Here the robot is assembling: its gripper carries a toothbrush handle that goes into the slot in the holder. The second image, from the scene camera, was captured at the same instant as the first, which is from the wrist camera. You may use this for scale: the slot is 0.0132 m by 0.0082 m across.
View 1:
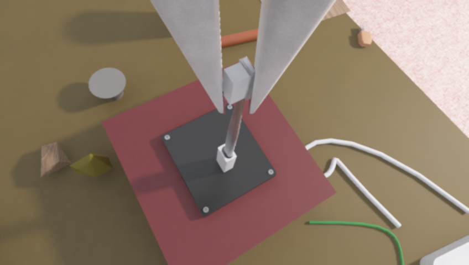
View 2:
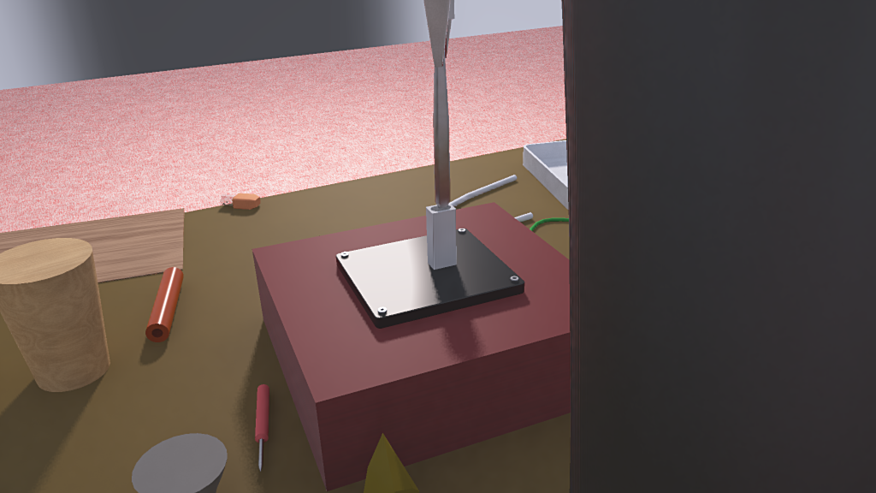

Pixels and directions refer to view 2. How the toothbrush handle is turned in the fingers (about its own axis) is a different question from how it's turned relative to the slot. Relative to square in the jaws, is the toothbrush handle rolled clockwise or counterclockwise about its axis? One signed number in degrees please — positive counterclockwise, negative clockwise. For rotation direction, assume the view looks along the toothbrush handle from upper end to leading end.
31.3
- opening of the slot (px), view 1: (227,152)
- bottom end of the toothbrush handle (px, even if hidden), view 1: (228,153)
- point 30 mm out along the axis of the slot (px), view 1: (229,140)
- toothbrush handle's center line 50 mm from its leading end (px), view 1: (232,133)
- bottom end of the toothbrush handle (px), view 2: (442,206)
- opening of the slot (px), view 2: (440,207)
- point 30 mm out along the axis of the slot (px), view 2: (439,162)
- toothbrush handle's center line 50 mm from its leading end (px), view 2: (441,129)
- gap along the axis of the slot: 0.5 mm
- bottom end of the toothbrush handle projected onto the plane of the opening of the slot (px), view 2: (443,207)
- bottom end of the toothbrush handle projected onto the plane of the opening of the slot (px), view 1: (228,153)
